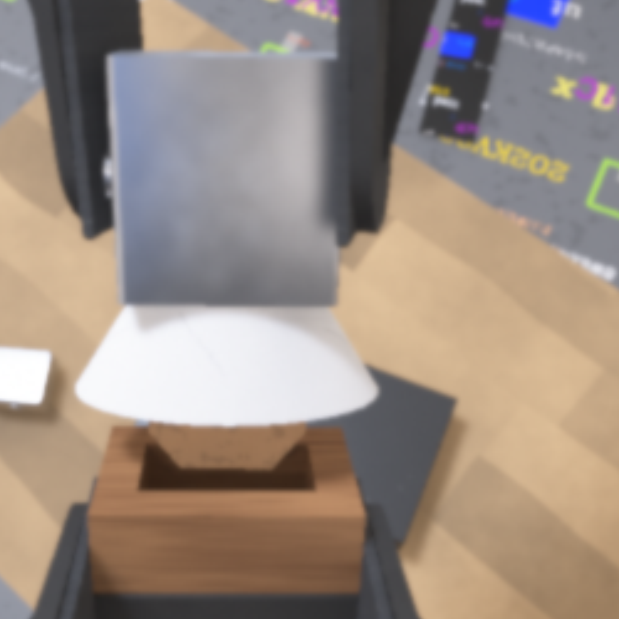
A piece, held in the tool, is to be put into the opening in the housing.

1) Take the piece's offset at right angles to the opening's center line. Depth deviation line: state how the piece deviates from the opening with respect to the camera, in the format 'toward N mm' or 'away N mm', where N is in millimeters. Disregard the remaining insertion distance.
away 2.1 mm
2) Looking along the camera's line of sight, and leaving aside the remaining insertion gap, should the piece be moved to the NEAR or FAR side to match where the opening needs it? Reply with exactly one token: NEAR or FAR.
NEAR
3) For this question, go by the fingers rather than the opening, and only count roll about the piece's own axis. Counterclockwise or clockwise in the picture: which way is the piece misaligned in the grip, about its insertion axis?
counterclockwise
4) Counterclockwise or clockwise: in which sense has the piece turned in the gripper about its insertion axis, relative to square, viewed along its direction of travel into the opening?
Counterclockwise
